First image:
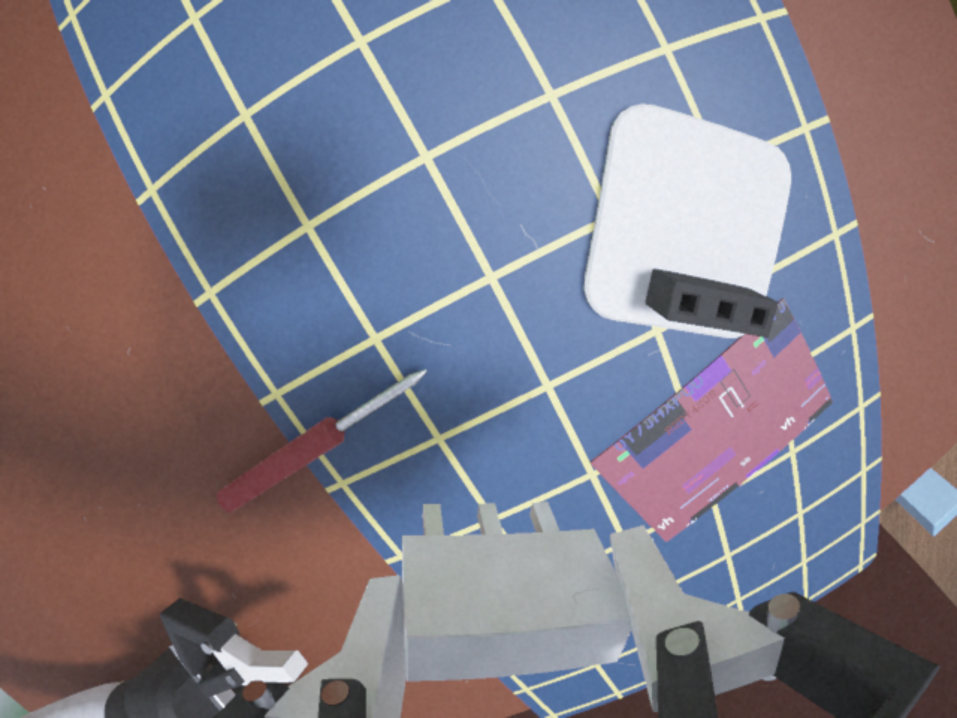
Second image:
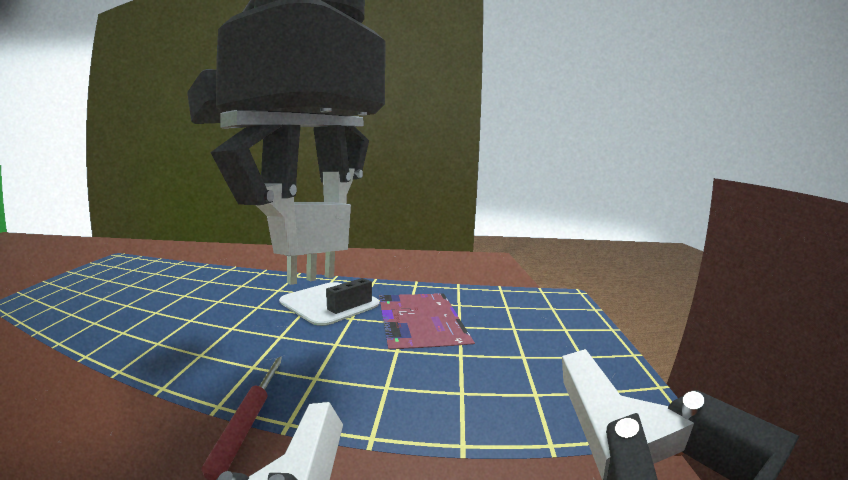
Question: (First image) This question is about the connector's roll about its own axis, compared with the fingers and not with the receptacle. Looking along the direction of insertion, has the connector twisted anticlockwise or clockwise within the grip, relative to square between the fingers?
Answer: clockwise
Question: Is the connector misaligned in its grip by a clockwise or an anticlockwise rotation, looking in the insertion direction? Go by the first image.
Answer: Clockwise
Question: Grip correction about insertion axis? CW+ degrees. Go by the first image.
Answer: -20.8°
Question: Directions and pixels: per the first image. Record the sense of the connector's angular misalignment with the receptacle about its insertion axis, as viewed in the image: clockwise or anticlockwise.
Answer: anticlockwise
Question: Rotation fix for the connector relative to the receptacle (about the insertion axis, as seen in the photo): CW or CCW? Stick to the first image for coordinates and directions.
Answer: CW
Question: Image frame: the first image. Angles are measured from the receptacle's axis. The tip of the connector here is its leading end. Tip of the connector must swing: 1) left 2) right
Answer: 2
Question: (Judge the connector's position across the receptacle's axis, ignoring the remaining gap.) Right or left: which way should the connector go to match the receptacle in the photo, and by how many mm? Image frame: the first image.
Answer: Right, 67 mm
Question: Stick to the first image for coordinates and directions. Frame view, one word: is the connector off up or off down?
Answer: down
